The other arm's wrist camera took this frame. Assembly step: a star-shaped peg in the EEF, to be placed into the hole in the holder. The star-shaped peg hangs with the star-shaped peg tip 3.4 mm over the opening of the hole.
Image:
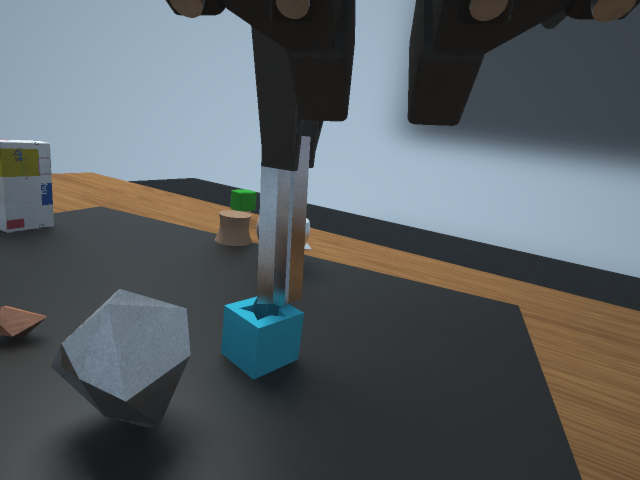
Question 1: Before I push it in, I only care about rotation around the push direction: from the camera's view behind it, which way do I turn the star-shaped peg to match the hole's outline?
Clockwise
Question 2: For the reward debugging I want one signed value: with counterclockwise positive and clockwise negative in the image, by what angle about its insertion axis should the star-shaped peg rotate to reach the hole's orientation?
-28°
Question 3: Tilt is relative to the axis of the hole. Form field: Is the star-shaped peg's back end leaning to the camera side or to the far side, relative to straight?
The back end leans 5° to the far side.
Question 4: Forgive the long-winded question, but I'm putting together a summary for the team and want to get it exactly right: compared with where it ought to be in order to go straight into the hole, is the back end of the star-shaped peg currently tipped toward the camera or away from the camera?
Away
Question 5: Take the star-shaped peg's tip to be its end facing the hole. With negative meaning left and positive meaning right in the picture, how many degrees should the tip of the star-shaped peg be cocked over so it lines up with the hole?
-4°
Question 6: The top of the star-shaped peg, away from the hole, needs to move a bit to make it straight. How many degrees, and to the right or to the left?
4° to the right
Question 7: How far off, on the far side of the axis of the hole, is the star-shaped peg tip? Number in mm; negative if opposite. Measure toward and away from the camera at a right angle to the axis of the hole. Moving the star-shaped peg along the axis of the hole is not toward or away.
+7.7
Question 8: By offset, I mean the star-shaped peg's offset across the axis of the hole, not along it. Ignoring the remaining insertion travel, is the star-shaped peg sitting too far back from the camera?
Yes.
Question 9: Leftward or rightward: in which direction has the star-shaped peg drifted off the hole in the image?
Rightward
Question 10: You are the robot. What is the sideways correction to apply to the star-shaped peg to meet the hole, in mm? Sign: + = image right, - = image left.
-7.3 mm
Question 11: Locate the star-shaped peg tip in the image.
[277, 299]
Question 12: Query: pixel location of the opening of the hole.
[264, 309]
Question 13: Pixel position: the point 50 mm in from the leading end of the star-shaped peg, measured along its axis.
[281, 220]
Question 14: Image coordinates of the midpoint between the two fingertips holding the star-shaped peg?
[289, 166]
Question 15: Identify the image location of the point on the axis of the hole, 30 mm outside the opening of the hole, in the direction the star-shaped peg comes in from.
[269, 262]
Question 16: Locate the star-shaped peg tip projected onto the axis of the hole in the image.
[265, 303]
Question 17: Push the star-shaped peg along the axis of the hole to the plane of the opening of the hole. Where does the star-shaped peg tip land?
[277, 304]
